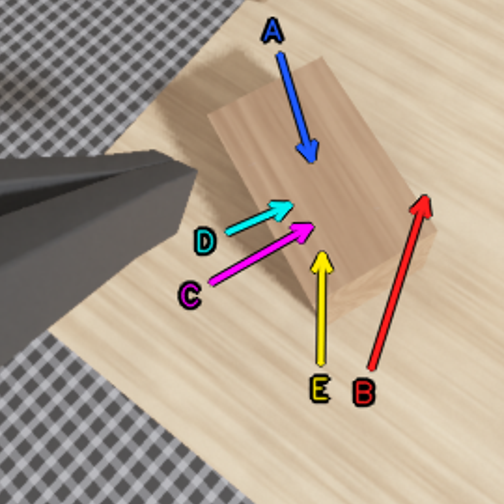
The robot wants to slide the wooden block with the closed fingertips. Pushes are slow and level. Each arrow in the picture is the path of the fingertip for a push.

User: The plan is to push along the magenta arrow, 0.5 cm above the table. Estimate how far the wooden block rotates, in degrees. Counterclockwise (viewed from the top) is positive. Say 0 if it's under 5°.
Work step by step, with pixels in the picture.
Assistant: The push goes from (212, 282) to (309, 226).
In the picture, it goes mostly right.
The center of mass is at (323, 197). Projected to the push's height, it's at (328, 216).
The push's line passes through the center of mass.
Pushing right, through the center of mass, slides it with almost no turn.
Answer: 0
